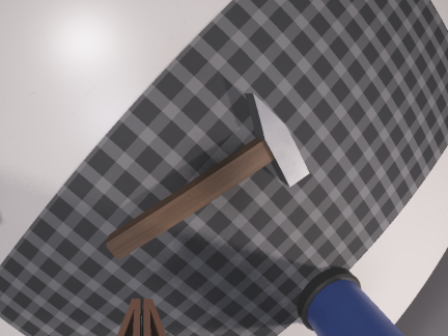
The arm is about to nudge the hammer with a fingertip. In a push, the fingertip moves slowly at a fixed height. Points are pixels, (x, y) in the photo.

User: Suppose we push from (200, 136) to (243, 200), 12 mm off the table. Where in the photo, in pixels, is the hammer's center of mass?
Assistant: (268, 150)

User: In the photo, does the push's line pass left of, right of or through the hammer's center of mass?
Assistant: Left of it

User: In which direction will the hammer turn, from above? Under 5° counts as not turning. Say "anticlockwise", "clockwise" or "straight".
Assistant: anticlockwise
